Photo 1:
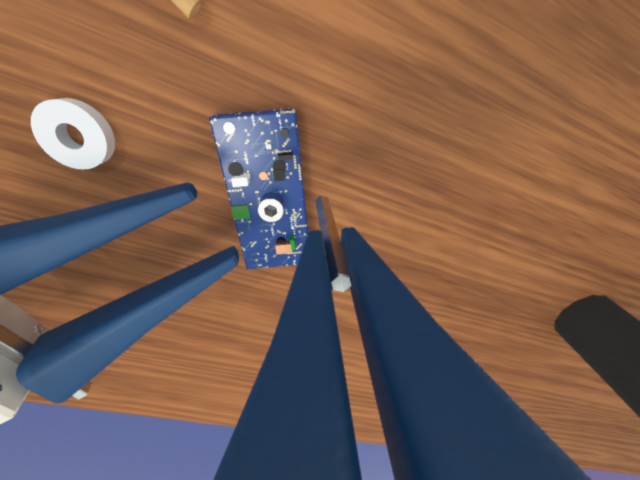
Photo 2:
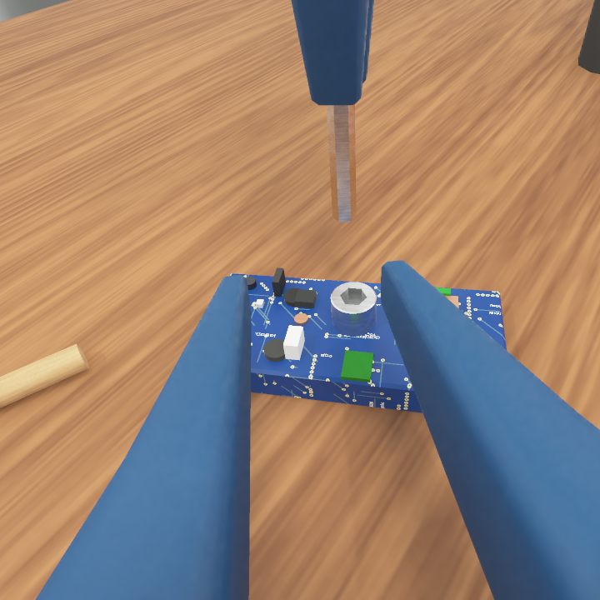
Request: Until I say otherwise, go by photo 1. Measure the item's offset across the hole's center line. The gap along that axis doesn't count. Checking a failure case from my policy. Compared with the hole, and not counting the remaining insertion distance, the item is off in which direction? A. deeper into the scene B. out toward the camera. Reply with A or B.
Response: B
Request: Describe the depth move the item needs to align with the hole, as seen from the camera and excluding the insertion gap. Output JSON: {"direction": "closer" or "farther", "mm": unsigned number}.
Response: {"direction": "farther", "mm": 10}
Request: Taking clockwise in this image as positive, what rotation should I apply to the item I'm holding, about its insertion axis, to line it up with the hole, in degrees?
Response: +10.2°
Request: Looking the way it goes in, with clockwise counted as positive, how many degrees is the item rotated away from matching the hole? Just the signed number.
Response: -10.2
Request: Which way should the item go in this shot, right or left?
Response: It should go left.
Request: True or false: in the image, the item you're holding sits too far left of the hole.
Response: False
